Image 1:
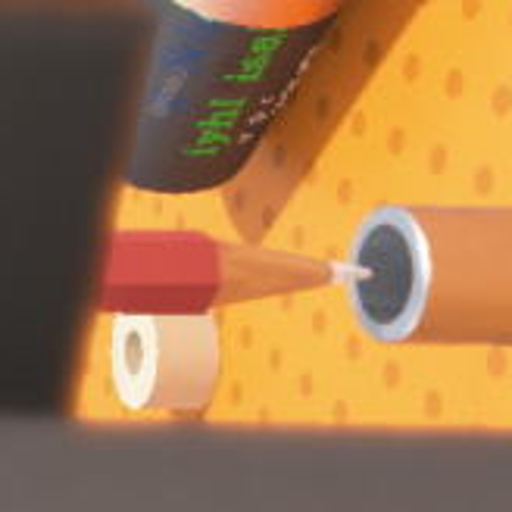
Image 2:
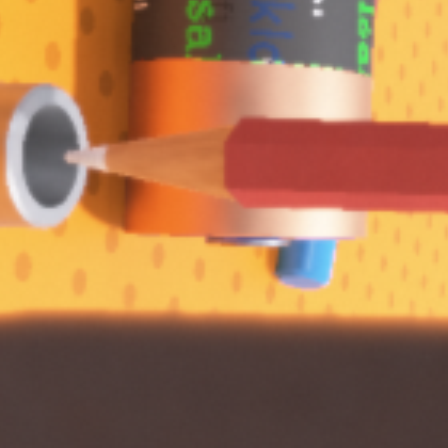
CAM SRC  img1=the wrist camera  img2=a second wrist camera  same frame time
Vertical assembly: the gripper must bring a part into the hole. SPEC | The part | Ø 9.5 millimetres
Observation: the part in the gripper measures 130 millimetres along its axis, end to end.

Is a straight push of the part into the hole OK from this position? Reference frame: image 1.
Yes. It's lined up and straight, so push it straight in.
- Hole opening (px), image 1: (383,274)
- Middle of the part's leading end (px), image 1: (368,273)
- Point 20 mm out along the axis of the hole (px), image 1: (200,271)
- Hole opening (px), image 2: (51,156)
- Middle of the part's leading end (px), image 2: (67,156)
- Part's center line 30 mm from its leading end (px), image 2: (353,165)
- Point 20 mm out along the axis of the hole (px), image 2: (242,161)
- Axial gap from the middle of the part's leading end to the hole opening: 1.7 mm
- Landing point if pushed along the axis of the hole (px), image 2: (51,156)
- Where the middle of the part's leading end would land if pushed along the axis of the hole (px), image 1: (383,273)
